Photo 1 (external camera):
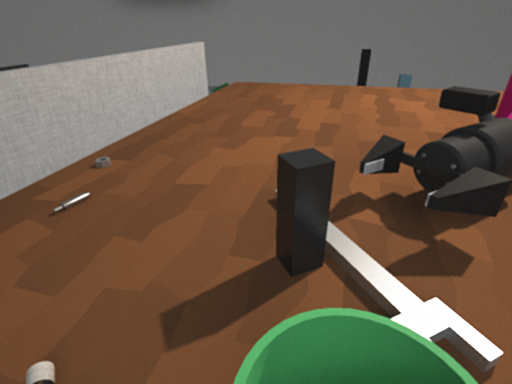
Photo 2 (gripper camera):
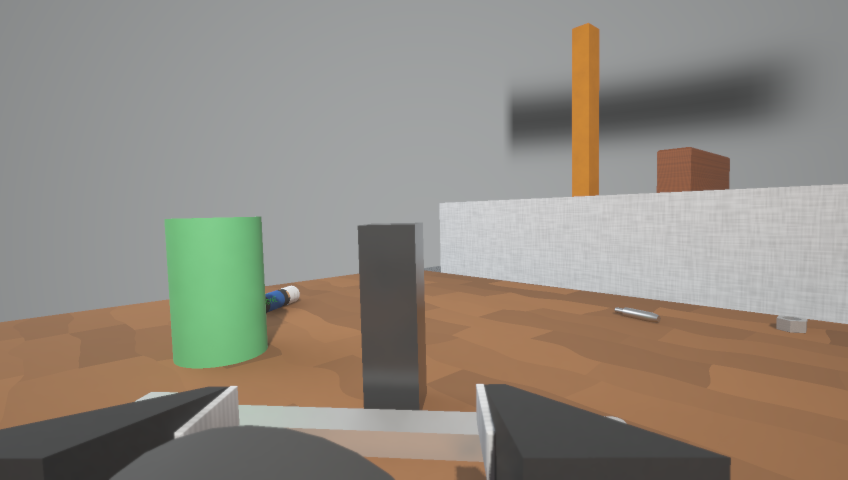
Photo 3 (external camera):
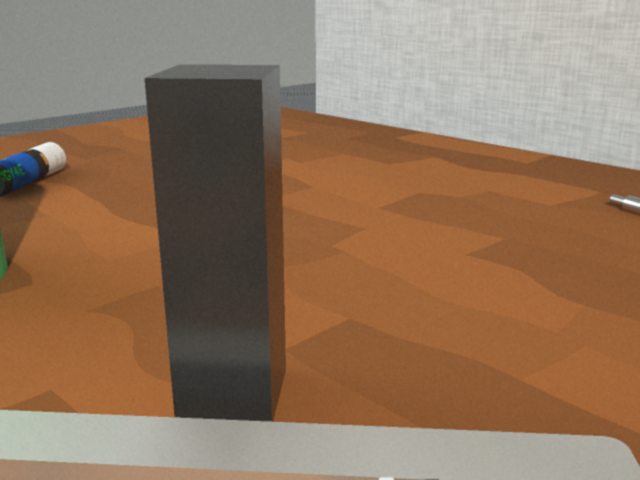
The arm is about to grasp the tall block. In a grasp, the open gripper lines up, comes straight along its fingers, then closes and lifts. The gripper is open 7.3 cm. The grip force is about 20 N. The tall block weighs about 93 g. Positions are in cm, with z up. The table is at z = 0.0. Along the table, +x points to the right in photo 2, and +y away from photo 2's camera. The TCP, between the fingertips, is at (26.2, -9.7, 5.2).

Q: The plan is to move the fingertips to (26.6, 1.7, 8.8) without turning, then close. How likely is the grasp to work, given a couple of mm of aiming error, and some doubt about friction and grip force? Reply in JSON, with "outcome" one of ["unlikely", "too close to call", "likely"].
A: {"outcome": "likely"}

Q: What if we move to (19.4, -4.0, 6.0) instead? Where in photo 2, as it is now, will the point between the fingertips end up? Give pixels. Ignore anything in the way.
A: (223, 330)

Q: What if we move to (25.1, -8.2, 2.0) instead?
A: (336, 476)

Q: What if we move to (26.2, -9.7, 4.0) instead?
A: (357, 442)
